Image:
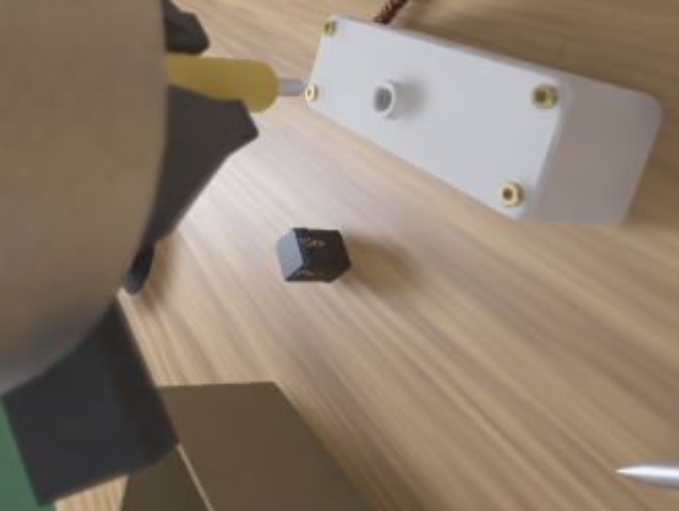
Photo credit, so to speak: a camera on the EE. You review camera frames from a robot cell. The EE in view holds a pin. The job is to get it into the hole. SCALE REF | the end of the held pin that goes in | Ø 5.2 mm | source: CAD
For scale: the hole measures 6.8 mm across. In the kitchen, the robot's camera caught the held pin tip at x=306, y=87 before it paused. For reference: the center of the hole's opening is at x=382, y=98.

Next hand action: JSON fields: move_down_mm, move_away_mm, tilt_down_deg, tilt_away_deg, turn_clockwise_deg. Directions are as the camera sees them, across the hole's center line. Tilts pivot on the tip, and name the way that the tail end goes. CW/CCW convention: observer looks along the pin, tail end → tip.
{"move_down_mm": -0.3, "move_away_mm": -0.8, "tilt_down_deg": -4, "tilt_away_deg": 33, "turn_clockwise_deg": 0}
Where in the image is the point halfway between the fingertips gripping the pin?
x=203, y=88
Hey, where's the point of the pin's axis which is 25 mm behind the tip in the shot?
x=266, y=86
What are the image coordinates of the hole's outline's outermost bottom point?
x=380, y=110
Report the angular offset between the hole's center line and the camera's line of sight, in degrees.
50
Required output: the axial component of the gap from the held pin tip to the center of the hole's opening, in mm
26.1
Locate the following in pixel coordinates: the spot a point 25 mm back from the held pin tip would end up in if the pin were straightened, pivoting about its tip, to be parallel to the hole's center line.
x=227, y=73
